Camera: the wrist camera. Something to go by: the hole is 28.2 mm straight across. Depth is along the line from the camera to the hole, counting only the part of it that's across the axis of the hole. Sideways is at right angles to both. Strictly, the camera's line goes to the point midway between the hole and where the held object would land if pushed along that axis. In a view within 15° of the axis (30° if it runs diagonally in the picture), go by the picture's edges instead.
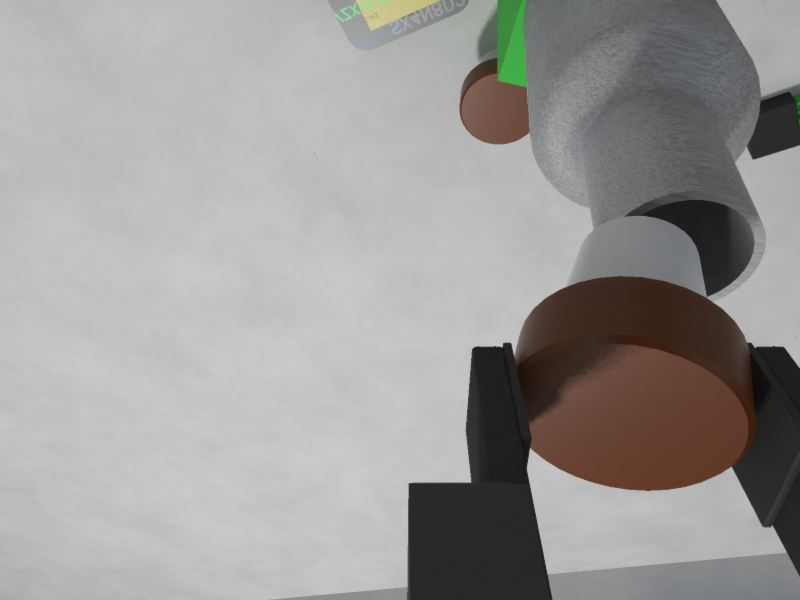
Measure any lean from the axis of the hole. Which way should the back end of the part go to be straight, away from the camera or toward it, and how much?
Away from the camera, 5 degrees.
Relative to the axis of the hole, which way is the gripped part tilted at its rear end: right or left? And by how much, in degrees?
Left, 10 degrees
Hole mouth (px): x=680, y=255
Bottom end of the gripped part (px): x=636, y=263
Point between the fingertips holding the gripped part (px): x=616, y=386
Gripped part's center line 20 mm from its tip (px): x=630, y=331
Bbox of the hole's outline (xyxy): [609, 200, 753, 304]
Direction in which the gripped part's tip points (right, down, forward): [0.30, -0.66, 0.69]
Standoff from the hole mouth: 3.3 mm
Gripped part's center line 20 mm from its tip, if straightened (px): x=652, y=334
